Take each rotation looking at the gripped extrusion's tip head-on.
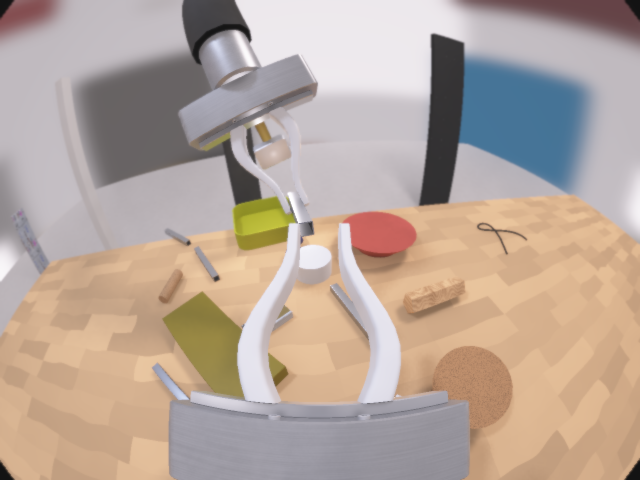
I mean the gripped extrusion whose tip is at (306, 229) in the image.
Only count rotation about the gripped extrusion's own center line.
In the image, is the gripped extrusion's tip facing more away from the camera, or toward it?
toward
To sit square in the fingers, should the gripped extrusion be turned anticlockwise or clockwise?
anticlockwise
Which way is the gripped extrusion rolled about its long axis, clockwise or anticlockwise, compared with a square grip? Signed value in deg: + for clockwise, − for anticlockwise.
17
